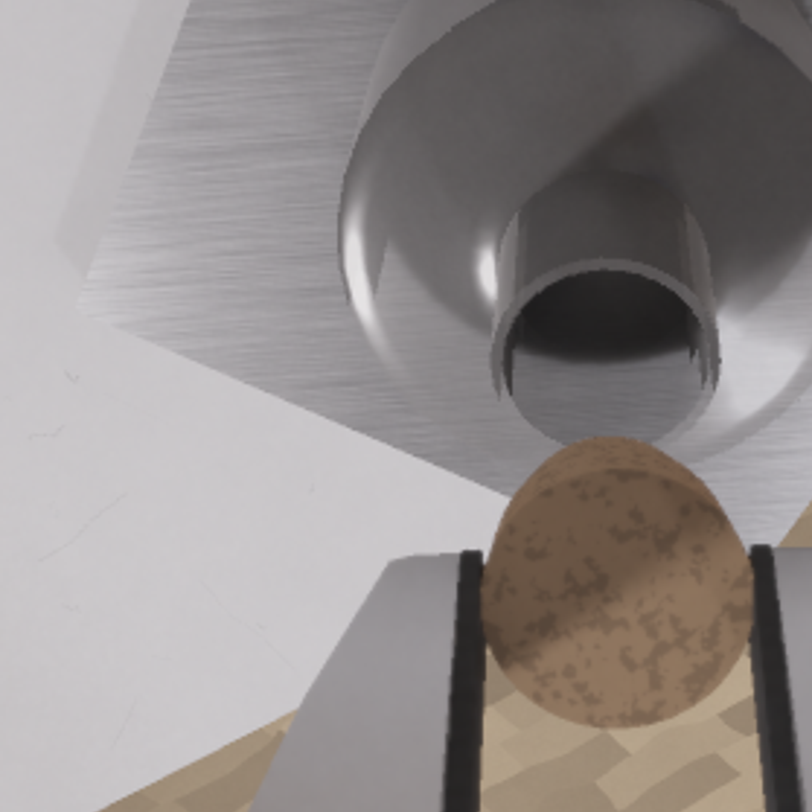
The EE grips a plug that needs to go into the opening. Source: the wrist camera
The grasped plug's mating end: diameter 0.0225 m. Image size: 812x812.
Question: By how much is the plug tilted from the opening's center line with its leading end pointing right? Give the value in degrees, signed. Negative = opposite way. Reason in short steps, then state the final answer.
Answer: Leading end at (609, 527)
20 mm back along its center line: (617, 593)
If it were straight, that would be at (612, 656)
The difference has a component of 5.7 px right
At about 11.28 px/mm, that's 5.7 / 11.28 = 0.5 mm
Its back end leans asin(0.5 / 20) = 1° that way, so its leading end points left
Final answer: -1
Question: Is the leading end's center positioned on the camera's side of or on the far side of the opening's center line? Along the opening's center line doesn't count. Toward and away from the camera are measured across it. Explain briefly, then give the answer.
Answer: Leading end at (609, 527), opening at (606, 364)
Gap along the axis ≈ 30.1 mm
Pushed straight in, it lands at (605, 374)
Its miss has a component of 10.2 px away from the camera
Scale that way ≈ 7.82 px/mm
Offset = 10.2 / 7.82 = 1.3 mm
Final answer: far side
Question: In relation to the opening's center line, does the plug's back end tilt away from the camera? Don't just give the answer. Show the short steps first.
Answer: If it were straight, the plug would be seen about 35° from end-on
It's seen about 17° from end-on
Its back end leans 35 - 17 = 18° towards the camera, so its leading end points away from the camera
Final answer: no
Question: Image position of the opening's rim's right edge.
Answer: (709, 362)
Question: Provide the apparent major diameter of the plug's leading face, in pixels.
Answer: 187
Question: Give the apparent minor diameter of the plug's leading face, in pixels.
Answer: 179
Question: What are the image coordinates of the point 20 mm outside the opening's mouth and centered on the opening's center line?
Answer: (608, 461)
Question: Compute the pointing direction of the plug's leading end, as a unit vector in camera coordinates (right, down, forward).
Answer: [-0.04, -0.36, 0.93]
